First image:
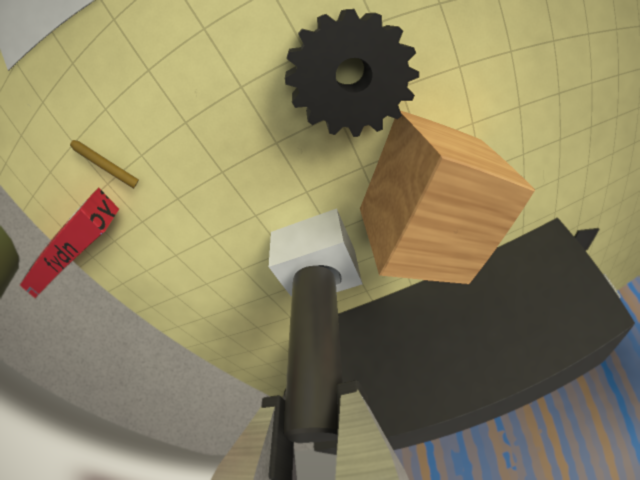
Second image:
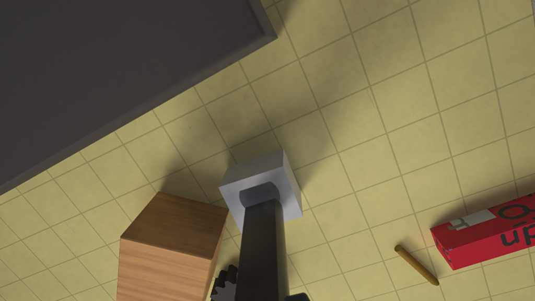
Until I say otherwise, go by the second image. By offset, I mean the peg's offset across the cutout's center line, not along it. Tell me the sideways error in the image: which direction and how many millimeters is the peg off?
Right, 3.4 mm
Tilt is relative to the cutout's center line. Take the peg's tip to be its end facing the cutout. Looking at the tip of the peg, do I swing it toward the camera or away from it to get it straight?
Away
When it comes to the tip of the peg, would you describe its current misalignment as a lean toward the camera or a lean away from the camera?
Toward
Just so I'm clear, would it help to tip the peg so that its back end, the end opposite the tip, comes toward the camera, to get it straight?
Yes
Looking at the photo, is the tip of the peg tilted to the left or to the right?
To the left.
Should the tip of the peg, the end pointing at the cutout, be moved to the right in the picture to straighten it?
Yes
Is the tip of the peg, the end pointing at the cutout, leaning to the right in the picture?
No
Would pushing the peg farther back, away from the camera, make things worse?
Yes
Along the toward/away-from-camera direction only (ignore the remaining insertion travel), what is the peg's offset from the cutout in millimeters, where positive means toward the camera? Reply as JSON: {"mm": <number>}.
{"mm": -5.1}
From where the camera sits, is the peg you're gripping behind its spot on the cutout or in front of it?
Behind
